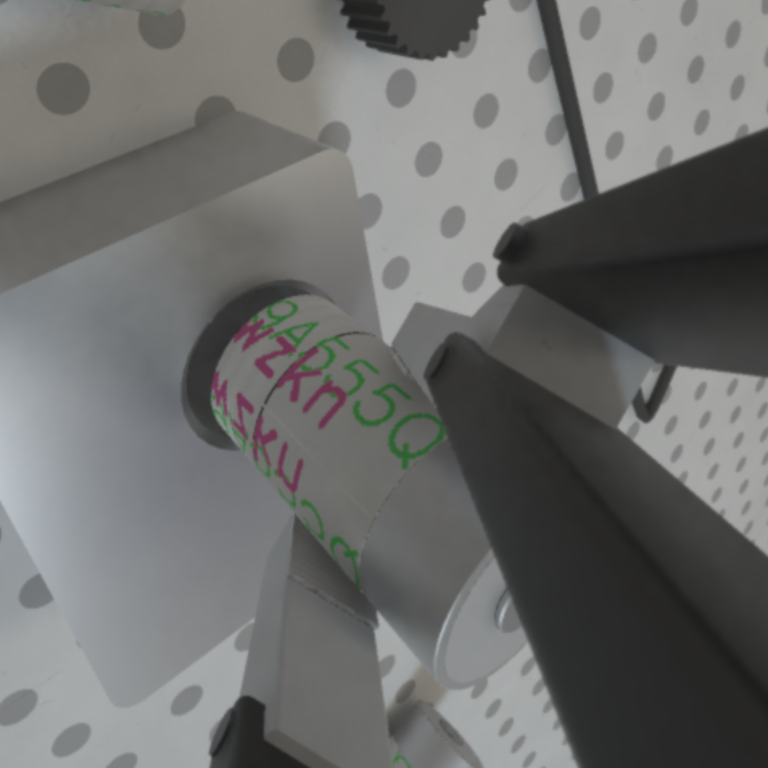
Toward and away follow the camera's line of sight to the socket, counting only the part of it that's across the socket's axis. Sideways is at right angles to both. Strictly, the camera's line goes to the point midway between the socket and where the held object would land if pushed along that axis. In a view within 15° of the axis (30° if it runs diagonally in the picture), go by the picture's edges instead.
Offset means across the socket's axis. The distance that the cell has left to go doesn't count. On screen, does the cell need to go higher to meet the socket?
No
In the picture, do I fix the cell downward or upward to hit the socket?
Fix it downward in the picture.
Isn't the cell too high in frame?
Yes
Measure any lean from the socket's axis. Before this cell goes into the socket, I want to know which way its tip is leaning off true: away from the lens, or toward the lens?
Toward the lens
